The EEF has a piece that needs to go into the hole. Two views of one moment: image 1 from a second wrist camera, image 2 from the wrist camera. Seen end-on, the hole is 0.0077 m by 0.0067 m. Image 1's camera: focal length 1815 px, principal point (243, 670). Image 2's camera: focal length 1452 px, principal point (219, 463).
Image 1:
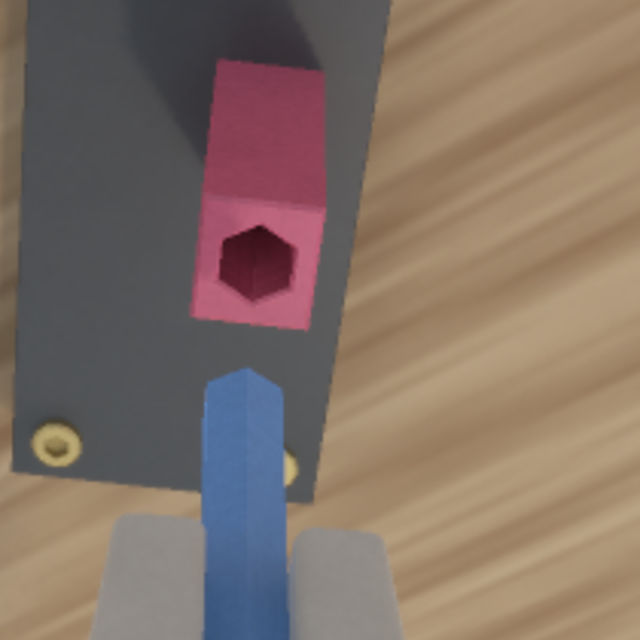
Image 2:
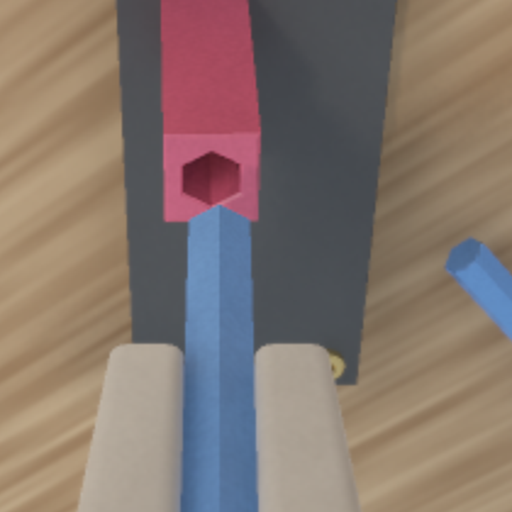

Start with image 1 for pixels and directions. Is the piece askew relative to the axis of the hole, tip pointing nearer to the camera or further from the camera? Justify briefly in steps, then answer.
If it were straight, the piece would be seen about 30° from end-on
It's seen about 34° from end-on
Its rear end leans 34 - 30 = 4° further from the camera, so its tip points nearer to the camera
Answer: Nearer
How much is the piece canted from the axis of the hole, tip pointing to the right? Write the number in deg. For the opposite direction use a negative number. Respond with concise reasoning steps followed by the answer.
Tip at (242, 402)
20 mm back along its center line: (242, 547)
If it were straight, that would be at (234, 531)
The difference has a component of 8.4 px to the right
At about 12.89 px/mm, that's 8.4 / 12.89 = 0.7 mm
Its rear end leans asin(0.7 / 20) = 2° that way, so its tip points to the left
Answer: -2
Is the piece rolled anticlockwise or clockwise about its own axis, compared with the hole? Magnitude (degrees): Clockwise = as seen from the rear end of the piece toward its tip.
0°
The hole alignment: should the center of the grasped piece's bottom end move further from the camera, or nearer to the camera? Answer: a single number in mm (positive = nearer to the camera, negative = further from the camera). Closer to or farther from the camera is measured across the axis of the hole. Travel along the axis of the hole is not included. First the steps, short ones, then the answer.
Image 1: tip at (242, 402), hole at (256, 265)
Image 2: tip at (219, 232), hole at (211, 180)
Let g be the gap along the axis, d the offset away from image 1's camera, and s the offset to the right in image 1
s ≈ -0.5 mm
In image 1 it looks 11.5 mm out along the axis: 0.43 g + 0.9 d = 11.5
In image 2 it looks 5.5 mm out along the axis: 0.58 g - 0.82 d + 0.01 s = 5.5
Solving: g = 16.4 mm, d = 4.9 mm
Answer: 4.9
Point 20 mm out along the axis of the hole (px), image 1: (250, 371)
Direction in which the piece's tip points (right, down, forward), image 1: [0.00, -0.67, 0.74]
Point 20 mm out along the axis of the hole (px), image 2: (218, 290)
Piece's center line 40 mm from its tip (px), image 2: (219, 490)
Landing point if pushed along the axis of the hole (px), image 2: (214, 144)
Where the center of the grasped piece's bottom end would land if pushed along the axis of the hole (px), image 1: (247, 313)
